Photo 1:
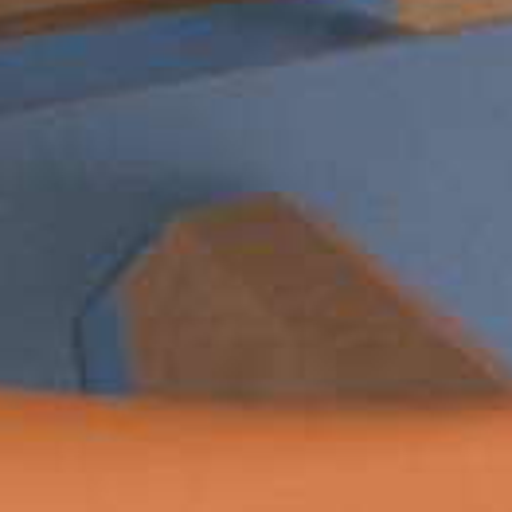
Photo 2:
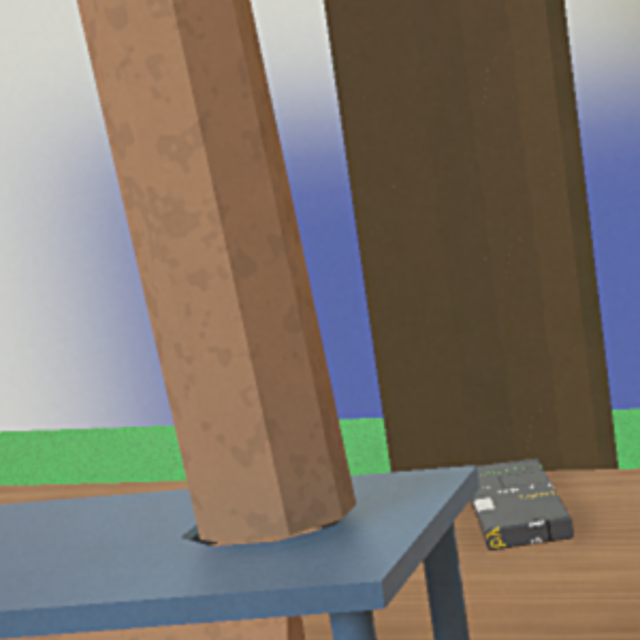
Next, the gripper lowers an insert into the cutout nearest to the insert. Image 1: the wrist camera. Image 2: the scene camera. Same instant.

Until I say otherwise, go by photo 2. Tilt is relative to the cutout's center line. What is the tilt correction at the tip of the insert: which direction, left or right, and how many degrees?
Left, 3°
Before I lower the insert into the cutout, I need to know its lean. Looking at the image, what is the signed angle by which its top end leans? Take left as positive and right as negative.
3°
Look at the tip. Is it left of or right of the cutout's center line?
right
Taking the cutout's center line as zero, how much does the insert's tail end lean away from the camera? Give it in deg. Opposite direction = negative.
1
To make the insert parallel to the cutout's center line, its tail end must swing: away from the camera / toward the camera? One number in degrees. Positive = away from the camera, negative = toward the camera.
-1
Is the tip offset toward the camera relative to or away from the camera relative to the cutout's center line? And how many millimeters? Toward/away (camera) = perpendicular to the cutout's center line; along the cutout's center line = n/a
toward, 3.2 mm
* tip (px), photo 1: (239, 299)
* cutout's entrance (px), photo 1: (209, 334)
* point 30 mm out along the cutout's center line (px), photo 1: (298, 427)
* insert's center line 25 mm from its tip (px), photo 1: (318, 387)
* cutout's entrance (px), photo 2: (266, 523)
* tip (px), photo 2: (279, 521)
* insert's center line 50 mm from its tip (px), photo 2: (192, 125)
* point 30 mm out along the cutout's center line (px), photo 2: (229, 291)
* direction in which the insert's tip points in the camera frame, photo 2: [0.15, 0.96, 0.24]
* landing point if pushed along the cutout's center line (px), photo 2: (280, 527)
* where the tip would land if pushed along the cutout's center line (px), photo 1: (238, 298)
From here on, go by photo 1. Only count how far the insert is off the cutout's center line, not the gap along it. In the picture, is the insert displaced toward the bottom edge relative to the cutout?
No
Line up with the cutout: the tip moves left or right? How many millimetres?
left, 2.3 mm
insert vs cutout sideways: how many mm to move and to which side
2.3 mm, left
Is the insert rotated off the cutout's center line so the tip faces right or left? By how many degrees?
0°
